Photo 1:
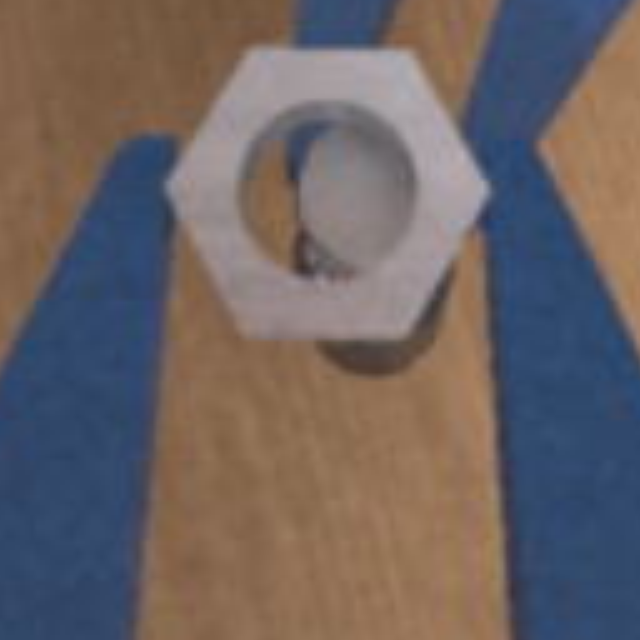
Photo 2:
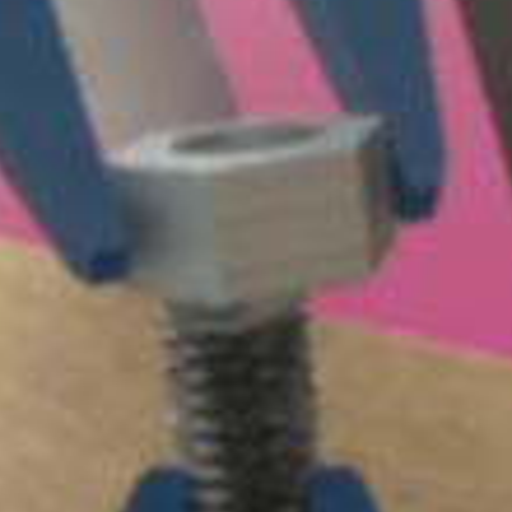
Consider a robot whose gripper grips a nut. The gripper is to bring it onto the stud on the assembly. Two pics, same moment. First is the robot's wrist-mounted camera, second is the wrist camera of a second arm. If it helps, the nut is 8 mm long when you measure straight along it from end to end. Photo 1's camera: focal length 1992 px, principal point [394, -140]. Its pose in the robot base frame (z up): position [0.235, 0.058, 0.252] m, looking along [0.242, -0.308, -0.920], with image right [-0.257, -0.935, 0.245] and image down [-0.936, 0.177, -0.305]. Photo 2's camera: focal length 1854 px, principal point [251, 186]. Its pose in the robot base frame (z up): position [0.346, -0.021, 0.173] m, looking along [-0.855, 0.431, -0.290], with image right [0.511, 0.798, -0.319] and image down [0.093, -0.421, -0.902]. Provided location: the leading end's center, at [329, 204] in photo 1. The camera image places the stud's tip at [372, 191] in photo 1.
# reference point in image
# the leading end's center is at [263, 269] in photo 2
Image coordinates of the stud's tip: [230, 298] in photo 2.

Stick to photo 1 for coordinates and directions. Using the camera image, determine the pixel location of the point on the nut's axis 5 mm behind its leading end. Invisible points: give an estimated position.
[328, 195]

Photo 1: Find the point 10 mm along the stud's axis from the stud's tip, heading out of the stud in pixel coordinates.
[371, 165]

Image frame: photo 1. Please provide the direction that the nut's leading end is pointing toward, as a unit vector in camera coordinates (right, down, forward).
[-0.02, 0.27, 0.96]

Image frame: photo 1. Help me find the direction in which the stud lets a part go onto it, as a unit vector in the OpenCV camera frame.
[-0.01, 0.31, 0.95]

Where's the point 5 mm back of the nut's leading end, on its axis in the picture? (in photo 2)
[254, 193]

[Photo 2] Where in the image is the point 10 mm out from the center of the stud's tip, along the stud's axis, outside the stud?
[214, 144]

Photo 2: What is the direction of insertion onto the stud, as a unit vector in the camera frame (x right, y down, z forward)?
[0.10, 0.97, 0.23]

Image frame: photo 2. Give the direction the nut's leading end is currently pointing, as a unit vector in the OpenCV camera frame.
[0.12, 0.97, 0.19]

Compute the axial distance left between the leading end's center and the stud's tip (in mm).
1.2

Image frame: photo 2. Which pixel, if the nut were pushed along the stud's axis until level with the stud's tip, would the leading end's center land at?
[265, 287]

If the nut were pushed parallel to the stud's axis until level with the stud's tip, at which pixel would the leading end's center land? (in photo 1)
[330, 207]

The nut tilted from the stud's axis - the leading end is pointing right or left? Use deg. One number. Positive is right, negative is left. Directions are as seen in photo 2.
1

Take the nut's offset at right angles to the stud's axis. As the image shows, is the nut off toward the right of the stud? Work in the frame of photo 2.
Yes

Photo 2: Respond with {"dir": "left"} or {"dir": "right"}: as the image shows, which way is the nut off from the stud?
{"dir": "right"}

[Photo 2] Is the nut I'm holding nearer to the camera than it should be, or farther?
It's farther than it should be.

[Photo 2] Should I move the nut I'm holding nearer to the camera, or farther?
I should move it nearer.

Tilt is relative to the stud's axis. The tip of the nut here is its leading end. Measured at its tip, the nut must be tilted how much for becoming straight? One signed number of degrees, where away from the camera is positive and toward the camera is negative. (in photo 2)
+2°

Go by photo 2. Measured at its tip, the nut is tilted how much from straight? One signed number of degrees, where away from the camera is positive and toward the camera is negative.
-2°

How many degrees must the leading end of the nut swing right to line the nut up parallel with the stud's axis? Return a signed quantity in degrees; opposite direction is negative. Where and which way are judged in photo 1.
0

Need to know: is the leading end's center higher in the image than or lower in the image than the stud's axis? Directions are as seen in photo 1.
Lower

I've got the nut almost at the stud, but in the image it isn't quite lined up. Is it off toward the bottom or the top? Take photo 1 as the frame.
bottom
